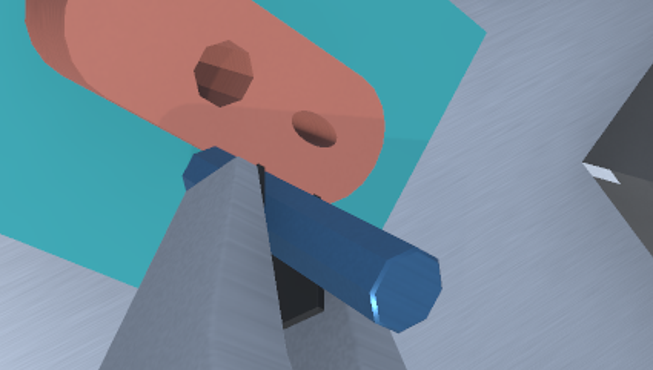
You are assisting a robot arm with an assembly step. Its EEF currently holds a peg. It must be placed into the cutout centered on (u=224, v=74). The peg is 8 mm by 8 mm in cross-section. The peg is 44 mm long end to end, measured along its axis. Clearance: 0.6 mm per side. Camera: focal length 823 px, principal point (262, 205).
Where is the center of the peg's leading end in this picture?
(209, 176)
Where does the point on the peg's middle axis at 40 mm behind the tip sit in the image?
(384, 277)
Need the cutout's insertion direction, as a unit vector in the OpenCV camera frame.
[-0.48, -0.27, 0.83]
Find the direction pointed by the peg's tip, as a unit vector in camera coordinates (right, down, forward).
[-0.47, -0.27, 0.84]
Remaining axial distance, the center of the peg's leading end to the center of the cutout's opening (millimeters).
9.6 mm
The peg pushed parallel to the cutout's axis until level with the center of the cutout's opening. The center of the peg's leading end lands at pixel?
(182, 160)
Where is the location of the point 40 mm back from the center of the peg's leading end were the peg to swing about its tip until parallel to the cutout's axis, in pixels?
(387, 275)
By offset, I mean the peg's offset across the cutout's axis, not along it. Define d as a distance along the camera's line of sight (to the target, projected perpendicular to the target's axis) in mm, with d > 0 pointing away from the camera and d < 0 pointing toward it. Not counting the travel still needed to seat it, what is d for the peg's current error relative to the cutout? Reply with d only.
-0.9
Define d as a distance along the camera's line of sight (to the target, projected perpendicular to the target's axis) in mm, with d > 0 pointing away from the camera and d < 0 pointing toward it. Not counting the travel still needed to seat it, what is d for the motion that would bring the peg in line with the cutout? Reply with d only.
0.9
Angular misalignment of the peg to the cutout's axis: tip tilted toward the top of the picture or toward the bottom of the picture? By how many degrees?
0 deg
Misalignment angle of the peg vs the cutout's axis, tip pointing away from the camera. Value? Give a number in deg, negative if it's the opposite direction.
0
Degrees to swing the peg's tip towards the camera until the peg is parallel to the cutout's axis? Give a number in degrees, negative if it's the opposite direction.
0
